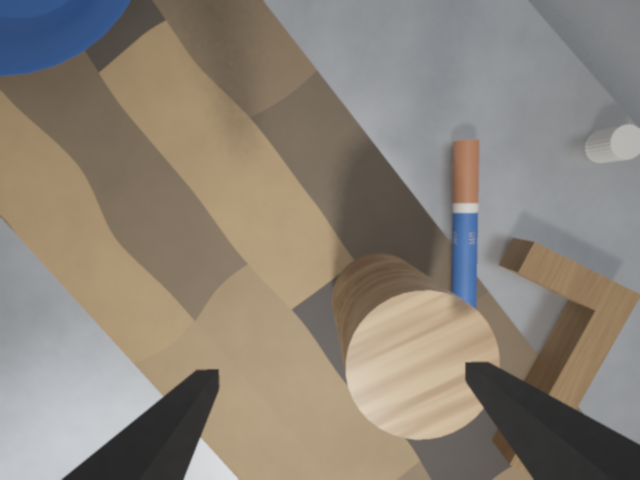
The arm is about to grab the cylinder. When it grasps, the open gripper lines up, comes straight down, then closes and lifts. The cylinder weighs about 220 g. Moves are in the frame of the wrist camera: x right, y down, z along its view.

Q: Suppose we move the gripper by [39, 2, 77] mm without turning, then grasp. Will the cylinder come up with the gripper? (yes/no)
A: yes
